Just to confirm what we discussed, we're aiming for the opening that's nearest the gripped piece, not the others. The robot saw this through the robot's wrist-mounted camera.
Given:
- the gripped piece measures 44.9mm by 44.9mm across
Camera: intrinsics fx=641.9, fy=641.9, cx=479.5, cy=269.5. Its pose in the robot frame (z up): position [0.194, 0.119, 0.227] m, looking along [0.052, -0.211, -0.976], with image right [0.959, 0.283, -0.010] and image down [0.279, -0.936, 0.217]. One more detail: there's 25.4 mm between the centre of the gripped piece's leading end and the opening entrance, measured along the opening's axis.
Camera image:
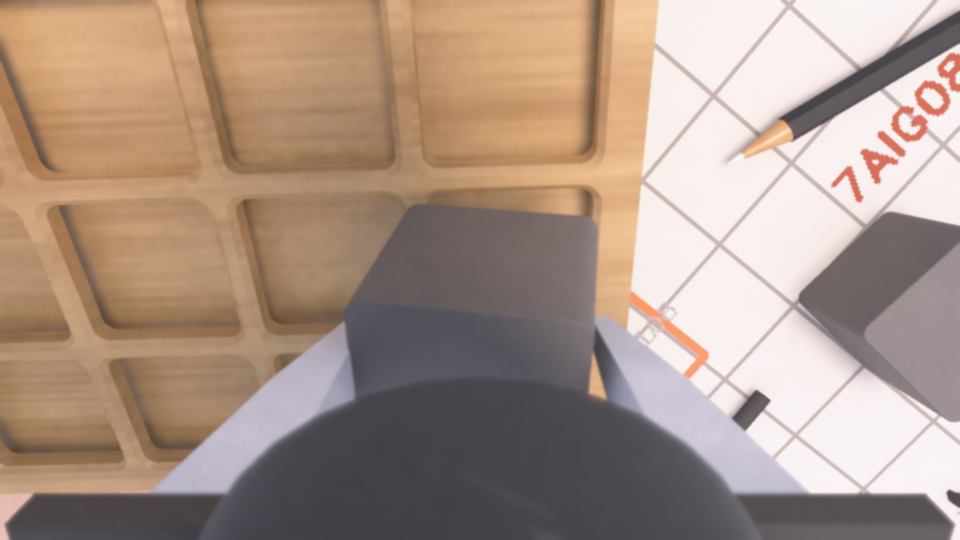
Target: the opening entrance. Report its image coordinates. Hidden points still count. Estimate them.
(511, 267)
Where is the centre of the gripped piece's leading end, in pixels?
(498, 292)
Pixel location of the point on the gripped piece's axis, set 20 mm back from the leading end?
(485, 340)
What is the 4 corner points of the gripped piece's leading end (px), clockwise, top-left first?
(404, 202), (599, 216), (583, 373), (414, 355)
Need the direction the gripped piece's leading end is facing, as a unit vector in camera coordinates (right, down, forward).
[0.17, -0.50, 0.85]
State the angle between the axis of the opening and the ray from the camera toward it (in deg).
30
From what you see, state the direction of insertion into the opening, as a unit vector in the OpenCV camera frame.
[0.00, -0.50, 0.87]
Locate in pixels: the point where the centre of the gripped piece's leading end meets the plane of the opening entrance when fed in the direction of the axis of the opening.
(496, 244)
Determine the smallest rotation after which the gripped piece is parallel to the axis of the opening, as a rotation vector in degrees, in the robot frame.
[-3, 9, 3]
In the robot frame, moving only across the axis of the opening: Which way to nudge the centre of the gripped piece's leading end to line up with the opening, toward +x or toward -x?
+x
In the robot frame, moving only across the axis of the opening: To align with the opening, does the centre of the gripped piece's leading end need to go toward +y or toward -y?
-y
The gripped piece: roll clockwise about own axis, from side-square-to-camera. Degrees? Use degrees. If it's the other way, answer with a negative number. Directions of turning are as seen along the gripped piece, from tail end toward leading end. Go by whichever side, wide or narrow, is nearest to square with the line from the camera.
-12
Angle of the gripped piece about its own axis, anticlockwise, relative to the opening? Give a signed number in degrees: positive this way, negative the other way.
-2
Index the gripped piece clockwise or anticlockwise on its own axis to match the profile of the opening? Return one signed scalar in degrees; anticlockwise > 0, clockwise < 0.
2
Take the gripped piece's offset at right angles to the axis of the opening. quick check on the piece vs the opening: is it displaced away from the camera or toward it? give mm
toward the camera, 8 mm
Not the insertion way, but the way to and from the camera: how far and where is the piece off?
8 mm too close to the camera
